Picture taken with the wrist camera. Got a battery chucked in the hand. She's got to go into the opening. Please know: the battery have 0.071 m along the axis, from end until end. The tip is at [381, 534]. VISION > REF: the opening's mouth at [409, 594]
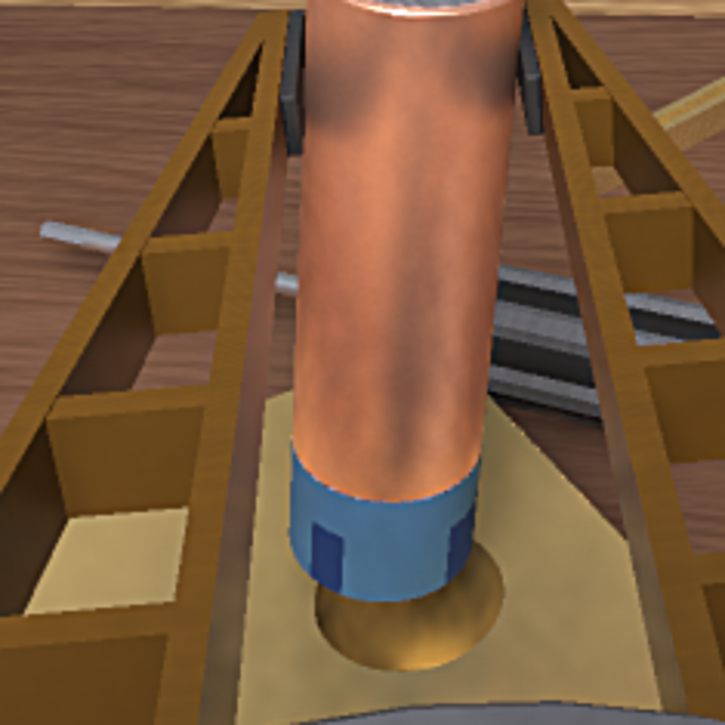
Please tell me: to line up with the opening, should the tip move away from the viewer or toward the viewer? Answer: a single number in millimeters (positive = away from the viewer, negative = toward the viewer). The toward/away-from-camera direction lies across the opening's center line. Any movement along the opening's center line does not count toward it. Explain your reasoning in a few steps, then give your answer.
Tip at [381, 534], opening at [409, 594]
Gap along the axis ≈ 6.6 mm
Pushed straight in, it lands at [386, 578]
Its miss has a component of 19.2 px away from the viewer
Scale that way ≈ 6.57 px/mm
Offset = 19.2 / 6.57 = 2.9 mm
So: -2.9
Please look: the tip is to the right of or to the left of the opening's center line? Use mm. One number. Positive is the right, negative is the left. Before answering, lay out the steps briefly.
Tip at [381, 534], opening at [409, 594]
Gap along the axis ≈ 6.6 mm
Pushed straight in, it lands at [386, 578]
Its miss has a component of 20.6 px to the left
Scale that way ≈ 8.73 px/mm
Offset = 20.6 / 8.73 = 2.4 mm
So: -2.4
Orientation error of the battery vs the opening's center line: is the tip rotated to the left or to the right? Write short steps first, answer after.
Tip at [381, 534]
50 mm back along its center line: [406, 149]
If it were straight, that would be at [336, 150]
The difference has a component of 69.0 px to the right
At about 9.91 px/mm, that's 69.0 / 9.91 = 7.0 mm
Its top leans asin(7.0 / 50) = 8° that way, so its tip points to the left
So: left
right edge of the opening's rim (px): [503, 580]
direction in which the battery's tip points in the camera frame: [-0.07, 0.92, 0.39]
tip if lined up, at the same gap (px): [404, 549]
